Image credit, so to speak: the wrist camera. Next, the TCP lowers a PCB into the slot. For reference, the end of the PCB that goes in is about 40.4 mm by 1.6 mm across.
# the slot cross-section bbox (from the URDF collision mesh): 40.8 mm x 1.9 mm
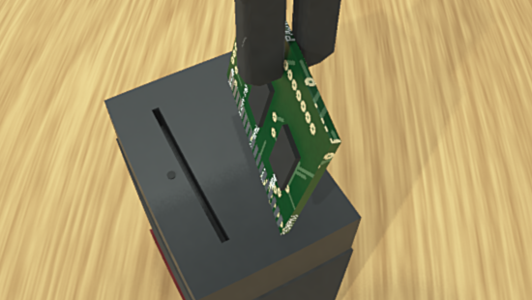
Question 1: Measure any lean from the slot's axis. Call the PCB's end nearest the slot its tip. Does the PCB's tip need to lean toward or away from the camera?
It needs to lean toward the camera.
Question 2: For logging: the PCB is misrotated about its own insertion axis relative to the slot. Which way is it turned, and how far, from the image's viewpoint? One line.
clockwise 11 degrees
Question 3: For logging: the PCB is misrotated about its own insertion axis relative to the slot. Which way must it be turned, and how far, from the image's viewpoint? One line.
counterclockwise 11 degrees
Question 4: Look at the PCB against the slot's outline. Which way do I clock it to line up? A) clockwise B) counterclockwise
B
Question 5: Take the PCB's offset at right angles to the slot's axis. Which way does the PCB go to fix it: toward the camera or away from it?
Away from the camera, 3.3 mm.
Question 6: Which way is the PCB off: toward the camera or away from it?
Toward the camera, 3.3 mm.
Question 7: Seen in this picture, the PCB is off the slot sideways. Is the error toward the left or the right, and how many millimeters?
Toward the right, 15.4 mm
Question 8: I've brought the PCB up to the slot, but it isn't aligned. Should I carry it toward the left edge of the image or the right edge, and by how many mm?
The left edge, 15.4 mm
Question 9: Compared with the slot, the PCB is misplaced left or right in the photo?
Right
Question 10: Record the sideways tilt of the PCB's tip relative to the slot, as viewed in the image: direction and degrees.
Left, 11°
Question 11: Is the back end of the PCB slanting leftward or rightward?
It slants rightward.
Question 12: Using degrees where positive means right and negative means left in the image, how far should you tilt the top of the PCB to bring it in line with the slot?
-11°
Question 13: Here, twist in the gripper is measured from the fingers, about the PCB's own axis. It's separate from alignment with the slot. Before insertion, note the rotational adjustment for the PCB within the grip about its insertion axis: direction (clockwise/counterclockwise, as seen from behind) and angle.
Counterclockwise, 11°
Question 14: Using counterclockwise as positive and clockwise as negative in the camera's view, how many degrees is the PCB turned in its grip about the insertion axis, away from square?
-11°
